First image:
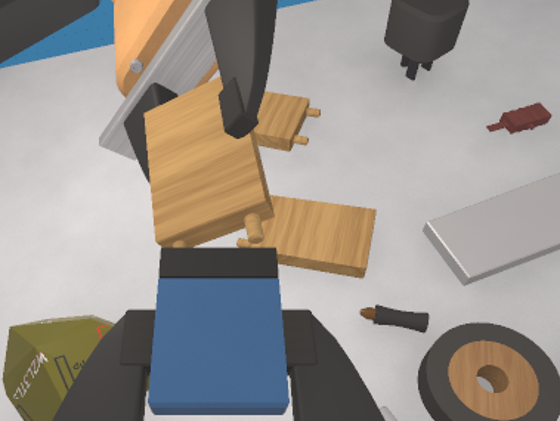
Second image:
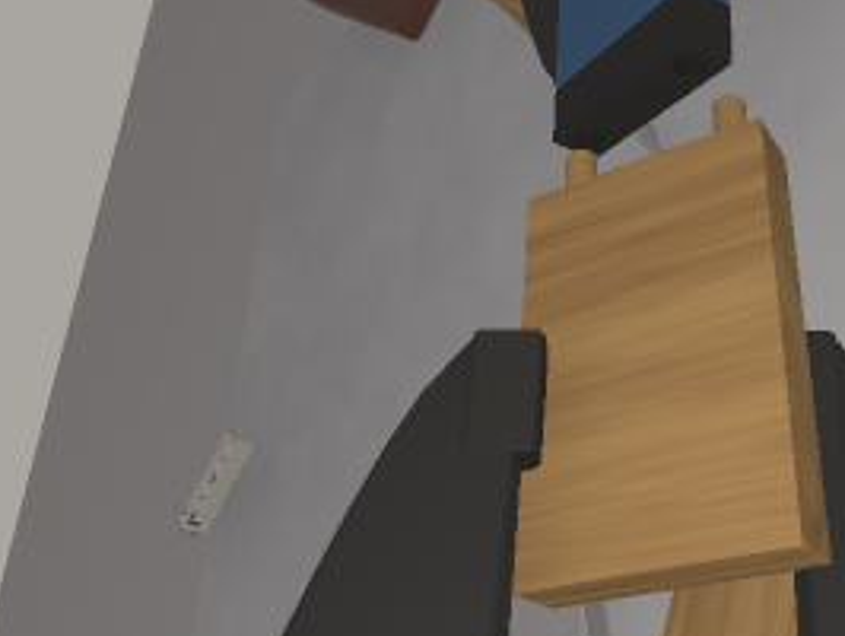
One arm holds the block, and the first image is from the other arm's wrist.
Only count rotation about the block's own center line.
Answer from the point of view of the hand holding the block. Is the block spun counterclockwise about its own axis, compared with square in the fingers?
yes

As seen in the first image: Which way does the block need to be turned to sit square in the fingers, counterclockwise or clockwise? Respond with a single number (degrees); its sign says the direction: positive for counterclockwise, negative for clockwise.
28

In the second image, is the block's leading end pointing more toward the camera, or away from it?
away

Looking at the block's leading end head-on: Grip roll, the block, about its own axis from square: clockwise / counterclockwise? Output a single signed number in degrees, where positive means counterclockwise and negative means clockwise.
-28
